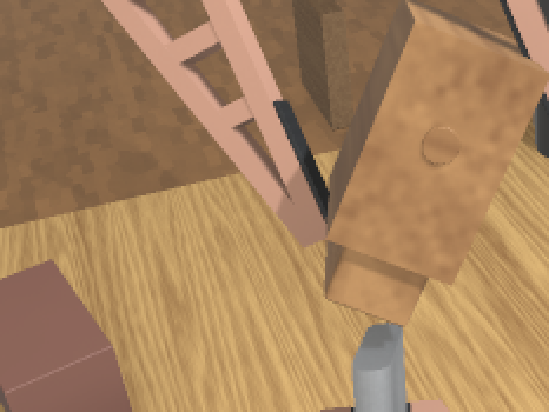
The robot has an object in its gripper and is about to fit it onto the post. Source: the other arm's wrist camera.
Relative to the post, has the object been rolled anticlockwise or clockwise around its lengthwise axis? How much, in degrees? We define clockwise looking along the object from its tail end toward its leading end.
anticlockwise, 10°
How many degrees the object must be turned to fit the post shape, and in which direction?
10° clockwise
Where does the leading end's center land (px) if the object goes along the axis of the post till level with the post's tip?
[366, 327]
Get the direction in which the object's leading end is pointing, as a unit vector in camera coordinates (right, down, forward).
[-0.36, 0.86, 0.36]
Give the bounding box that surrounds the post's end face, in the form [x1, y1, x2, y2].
[352, 323, 401, 370]
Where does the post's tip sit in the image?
[378, 345]
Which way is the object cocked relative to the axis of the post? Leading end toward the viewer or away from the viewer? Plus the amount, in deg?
away, 6°
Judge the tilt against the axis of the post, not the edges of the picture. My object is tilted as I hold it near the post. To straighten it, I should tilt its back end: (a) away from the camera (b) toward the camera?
a
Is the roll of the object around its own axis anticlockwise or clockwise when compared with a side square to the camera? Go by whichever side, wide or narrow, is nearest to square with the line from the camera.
anticlockwise
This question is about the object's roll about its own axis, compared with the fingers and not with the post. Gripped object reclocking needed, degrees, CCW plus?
-16°
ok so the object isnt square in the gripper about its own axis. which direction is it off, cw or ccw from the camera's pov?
ccw
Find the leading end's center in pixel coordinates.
[363, 277]
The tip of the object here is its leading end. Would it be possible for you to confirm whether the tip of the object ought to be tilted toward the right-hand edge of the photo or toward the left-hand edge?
It ought to be tilted toward the right-hand edge.
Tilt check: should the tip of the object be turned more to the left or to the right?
right
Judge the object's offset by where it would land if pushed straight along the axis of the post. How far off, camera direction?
9 mm too far from the camera.
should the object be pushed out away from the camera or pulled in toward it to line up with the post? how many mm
pulled in toward the camera, 9 mm
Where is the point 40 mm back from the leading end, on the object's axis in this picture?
[468, 33]
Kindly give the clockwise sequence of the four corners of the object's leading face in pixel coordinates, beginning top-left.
[326, 233], [396, 259], [406, 329], [322, 299]
